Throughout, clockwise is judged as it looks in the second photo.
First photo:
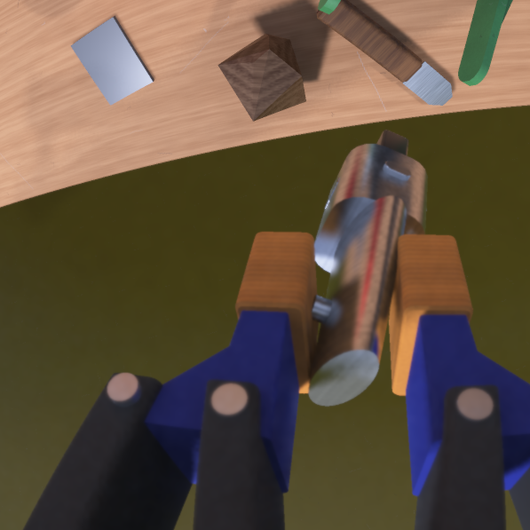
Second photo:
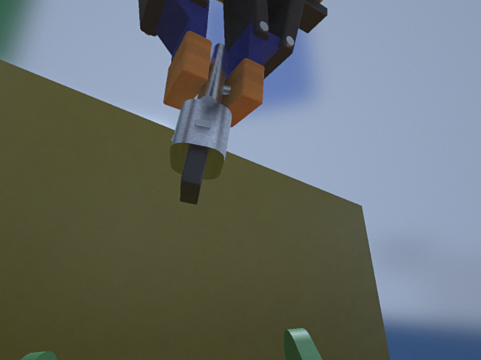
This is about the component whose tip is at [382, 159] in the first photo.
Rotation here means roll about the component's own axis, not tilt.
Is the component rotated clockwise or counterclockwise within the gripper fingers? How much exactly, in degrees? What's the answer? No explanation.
Counterclockwise, 21.0°

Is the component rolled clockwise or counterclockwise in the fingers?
Counterclockwise

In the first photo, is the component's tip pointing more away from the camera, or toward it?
Away
